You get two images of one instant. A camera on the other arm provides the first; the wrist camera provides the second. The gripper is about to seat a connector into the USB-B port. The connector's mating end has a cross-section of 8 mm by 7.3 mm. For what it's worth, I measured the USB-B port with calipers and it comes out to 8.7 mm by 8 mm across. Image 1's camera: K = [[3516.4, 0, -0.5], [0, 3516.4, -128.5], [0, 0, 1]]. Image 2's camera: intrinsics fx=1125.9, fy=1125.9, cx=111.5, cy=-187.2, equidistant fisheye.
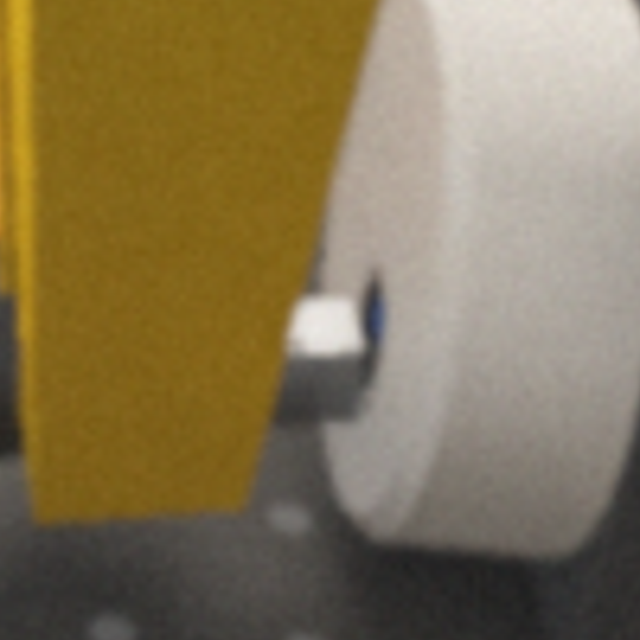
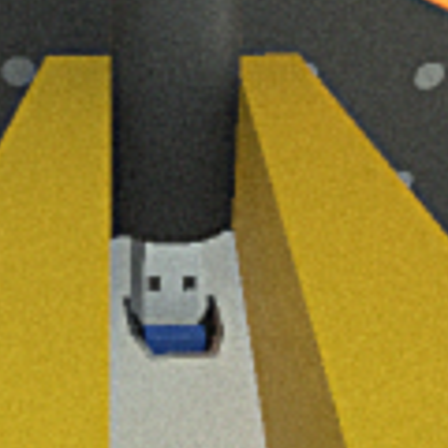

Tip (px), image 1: [355, 355]
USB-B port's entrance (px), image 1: [371, 330]
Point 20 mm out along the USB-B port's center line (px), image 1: [133, 305]
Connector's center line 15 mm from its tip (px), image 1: [176, 366]
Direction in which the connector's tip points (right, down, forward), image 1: [0.99, -0.05, 0.11]
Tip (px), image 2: [168, 305]
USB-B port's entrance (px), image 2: [176, 326]
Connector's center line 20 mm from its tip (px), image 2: [173, 146]
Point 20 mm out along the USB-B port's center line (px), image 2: [205, 182]
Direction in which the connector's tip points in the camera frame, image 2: [0.00, 0.98, 0.21]
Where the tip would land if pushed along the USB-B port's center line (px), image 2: [167, 312]
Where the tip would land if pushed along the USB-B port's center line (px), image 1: [366, 356]
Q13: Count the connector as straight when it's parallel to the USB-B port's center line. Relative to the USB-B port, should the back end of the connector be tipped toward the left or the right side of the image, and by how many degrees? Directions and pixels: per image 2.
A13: Toward the right side, 7 degrees
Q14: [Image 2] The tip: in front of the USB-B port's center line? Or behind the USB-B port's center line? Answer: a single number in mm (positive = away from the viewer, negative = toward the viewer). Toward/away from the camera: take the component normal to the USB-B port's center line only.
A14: 2.1
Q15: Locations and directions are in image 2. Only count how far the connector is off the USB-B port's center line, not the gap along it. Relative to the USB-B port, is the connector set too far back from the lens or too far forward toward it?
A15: Too far back from the lens, 2.1 mm.
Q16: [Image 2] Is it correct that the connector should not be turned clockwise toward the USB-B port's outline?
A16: Yes
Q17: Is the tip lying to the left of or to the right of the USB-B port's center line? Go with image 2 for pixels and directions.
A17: Left
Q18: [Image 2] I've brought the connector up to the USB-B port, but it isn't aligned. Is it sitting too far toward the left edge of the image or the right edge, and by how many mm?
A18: The left edge, 1.2 mm
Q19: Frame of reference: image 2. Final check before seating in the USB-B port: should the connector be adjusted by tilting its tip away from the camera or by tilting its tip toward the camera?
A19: It should be adjusted by tilting its tip 6° away from the camera.
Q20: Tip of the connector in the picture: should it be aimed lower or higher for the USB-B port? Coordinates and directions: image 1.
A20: lower
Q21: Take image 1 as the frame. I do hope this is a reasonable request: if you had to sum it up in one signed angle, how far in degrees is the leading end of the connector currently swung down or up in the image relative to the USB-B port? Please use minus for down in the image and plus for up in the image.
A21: +9°
